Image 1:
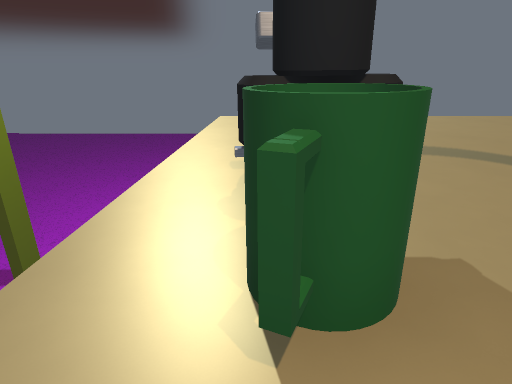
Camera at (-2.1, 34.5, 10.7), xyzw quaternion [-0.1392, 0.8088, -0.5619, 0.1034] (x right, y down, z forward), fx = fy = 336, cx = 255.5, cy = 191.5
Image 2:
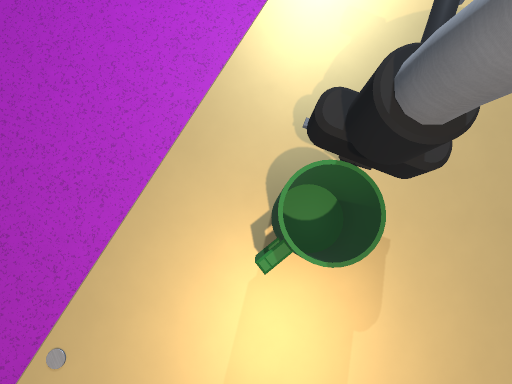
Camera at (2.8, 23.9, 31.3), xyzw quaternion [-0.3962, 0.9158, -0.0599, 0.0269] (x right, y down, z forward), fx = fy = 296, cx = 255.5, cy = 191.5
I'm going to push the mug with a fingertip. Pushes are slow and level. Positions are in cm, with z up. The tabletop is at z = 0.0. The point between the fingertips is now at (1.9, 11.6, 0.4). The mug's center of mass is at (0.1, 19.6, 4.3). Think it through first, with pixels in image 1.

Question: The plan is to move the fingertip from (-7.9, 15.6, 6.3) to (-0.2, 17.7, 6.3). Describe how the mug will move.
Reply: Center of mass: (321, 209)
Path: (503, 160) to (334, 158)
Looking along the push, its line passes 1.7 cm right of the center of mass.
Pushing on the right turns it counterclockwise.
Answer: It slides, and turns counterclockwise by about 15° (seen from above).
